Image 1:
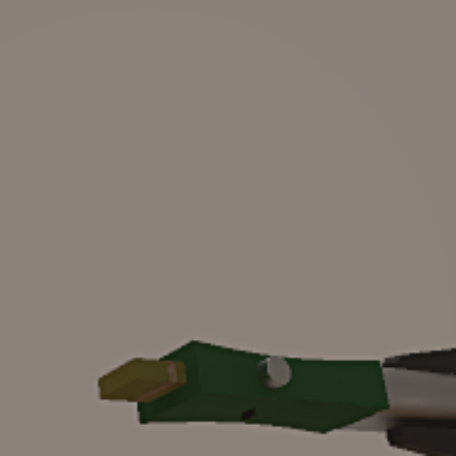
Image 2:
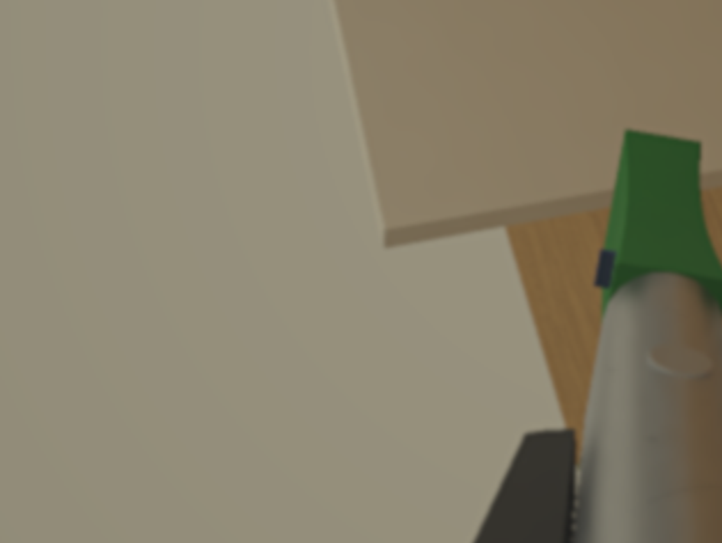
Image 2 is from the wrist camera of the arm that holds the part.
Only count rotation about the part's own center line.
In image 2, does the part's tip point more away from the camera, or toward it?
away
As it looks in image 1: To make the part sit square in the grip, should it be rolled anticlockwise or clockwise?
clockwise
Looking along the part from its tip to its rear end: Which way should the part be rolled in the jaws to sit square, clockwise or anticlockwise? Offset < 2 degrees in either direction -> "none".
clockwise
